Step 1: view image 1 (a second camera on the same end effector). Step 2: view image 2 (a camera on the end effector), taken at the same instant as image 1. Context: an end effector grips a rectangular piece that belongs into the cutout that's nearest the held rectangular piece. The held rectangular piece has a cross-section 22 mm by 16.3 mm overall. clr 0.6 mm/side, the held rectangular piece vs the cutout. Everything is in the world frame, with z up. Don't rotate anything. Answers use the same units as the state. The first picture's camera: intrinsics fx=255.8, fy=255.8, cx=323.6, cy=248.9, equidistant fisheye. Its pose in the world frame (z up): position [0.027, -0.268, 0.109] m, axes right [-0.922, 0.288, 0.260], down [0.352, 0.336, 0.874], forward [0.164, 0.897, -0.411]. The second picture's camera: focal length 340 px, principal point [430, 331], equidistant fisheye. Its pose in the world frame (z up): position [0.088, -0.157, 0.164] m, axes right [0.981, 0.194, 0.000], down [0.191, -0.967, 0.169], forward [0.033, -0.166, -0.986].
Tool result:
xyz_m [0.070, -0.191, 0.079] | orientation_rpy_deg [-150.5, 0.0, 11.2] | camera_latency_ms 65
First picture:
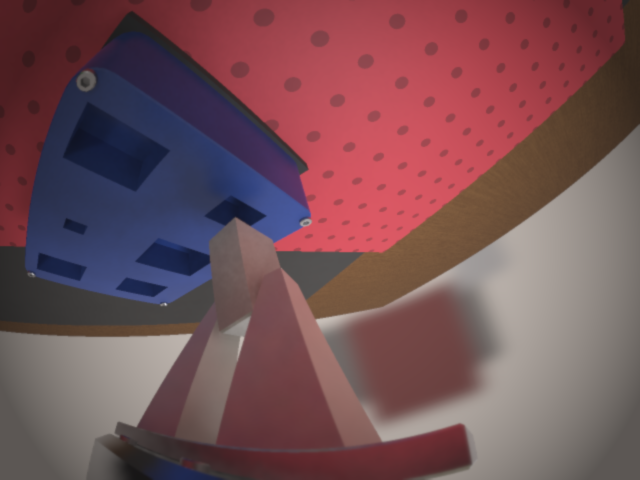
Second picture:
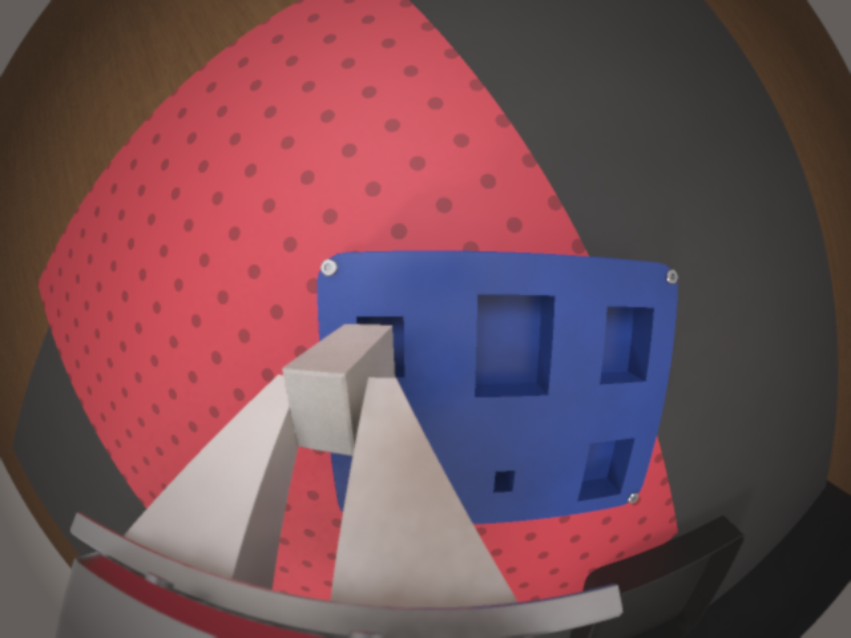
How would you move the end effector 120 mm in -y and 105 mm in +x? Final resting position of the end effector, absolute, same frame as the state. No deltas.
[0.175, -0.311, 0.079]
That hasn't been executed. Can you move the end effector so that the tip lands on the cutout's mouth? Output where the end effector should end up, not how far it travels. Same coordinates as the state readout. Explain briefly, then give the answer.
Now at [0.070, -0.191, 0.079]
Move by [0.001, 0.000, -0.013]
x: 0.070 + 0.001 = 0.071
y: -0.191 + 0.000 = -0.191
z: 0.079 - 0.013 = 0.066
Answer: [0.071, -0.191, 0.066]
